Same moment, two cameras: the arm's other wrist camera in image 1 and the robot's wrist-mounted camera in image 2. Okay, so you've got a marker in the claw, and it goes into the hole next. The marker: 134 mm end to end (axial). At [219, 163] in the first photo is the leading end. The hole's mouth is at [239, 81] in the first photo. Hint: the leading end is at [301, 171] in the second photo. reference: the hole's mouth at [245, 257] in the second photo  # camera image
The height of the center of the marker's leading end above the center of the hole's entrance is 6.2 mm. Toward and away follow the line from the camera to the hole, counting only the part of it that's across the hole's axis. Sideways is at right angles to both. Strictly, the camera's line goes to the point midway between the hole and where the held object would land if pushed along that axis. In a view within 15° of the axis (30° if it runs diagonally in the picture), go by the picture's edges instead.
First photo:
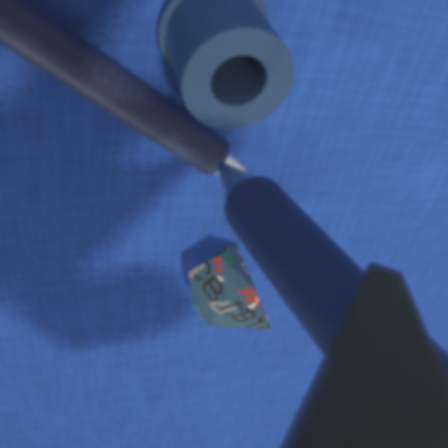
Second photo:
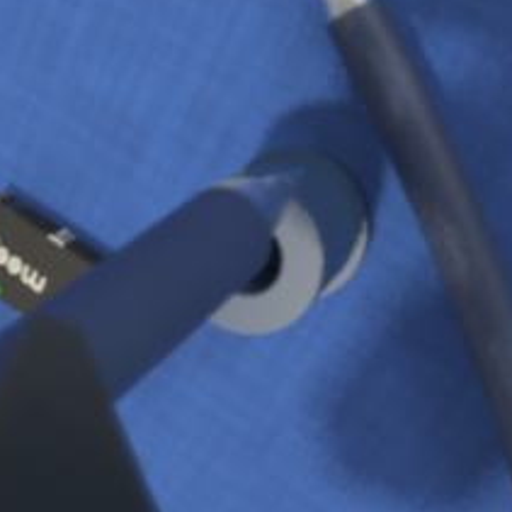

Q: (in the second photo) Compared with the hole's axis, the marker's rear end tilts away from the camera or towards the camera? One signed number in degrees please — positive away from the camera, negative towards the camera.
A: 15
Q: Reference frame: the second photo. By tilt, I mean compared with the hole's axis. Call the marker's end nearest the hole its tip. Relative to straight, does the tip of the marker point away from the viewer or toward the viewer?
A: toward
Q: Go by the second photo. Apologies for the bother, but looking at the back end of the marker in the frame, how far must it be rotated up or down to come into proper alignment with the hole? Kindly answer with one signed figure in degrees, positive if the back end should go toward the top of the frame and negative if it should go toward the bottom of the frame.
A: +6°
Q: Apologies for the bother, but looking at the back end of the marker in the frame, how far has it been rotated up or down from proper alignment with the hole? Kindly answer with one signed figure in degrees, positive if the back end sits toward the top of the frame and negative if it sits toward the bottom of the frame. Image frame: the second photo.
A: -6°
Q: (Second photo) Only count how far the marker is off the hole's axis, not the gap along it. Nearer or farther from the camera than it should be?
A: nearer
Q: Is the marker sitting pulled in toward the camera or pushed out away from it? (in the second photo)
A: Pulled in toward the camera, 18.3 mm.
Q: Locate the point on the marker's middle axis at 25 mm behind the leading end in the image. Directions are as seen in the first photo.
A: [255, 206]
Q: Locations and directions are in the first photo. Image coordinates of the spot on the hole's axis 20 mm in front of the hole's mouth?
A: [262, 127]
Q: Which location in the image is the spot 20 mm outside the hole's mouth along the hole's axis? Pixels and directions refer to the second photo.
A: [201, 286]
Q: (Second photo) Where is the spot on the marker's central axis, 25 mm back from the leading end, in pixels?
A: [224, 235]
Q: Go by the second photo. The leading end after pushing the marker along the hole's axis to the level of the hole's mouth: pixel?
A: [311, 167]
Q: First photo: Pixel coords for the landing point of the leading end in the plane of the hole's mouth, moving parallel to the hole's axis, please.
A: [214, 148]
